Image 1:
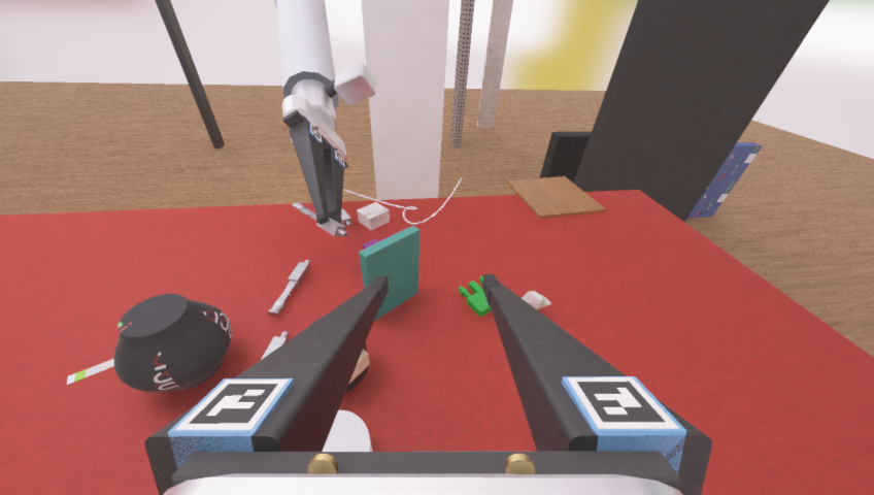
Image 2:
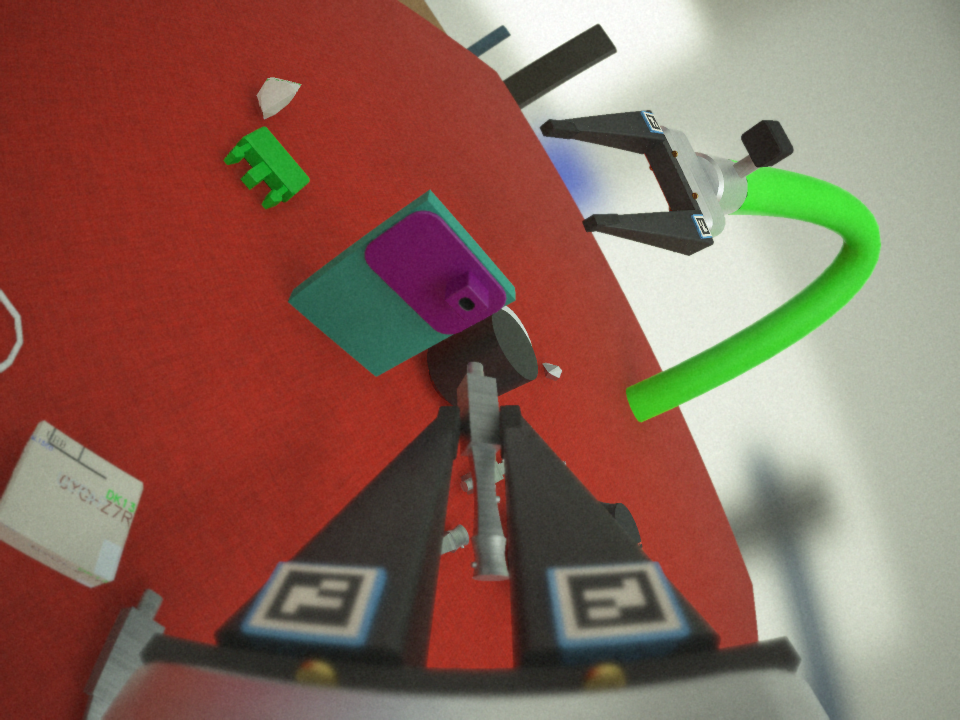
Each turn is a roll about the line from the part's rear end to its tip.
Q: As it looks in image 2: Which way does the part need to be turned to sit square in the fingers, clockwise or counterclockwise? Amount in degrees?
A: 24° counterclockwise

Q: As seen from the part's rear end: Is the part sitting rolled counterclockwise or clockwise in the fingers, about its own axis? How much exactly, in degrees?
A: 24° clockwise
